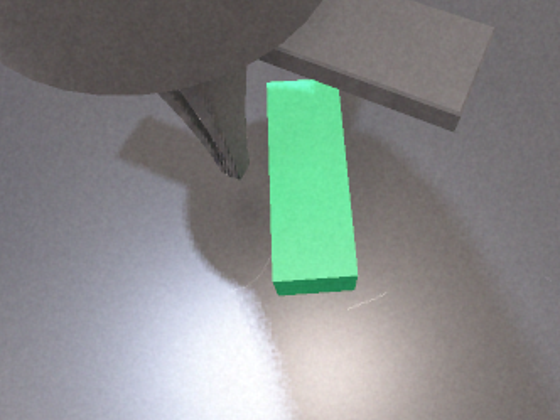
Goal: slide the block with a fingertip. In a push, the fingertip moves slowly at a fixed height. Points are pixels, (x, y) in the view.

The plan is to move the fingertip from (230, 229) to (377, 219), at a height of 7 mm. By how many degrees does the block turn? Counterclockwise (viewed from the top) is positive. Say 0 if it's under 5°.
52
